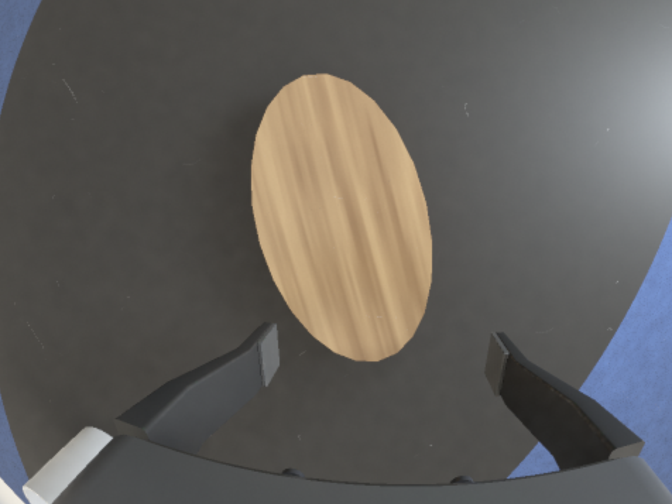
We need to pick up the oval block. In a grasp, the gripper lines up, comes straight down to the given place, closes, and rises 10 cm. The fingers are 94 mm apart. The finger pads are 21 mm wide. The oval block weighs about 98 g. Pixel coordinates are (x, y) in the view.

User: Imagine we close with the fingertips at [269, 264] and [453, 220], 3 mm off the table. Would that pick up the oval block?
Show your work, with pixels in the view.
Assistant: Way in: clear.
The fingers overlap it by 18 mm from their tips.
Width at the pads: 74 mm
Once gripped, the pads press on it about 5° from head-on.
Weight: about 98 g
Center of mass: [342, 221], 13 mm horizontally from the middle of where it's gripped
The pads can hold that.
Answer: Yes
